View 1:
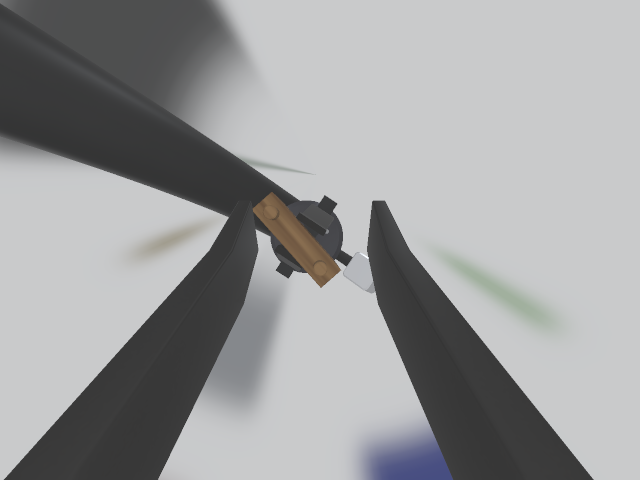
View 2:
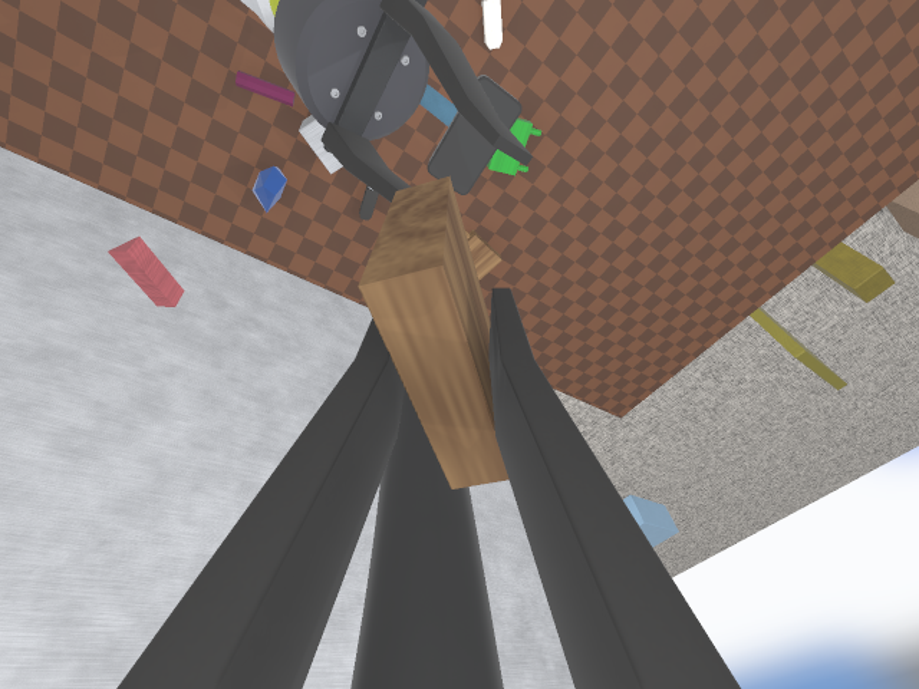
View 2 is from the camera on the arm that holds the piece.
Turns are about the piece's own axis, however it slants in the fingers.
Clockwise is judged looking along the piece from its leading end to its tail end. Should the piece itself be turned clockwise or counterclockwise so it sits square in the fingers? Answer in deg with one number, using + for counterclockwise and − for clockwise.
15.4

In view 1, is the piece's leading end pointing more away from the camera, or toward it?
Toward

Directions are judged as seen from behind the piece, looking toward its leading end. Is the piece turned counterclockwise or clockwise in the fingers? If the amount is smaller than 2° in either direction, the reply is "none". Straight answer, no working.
Counterclockwise
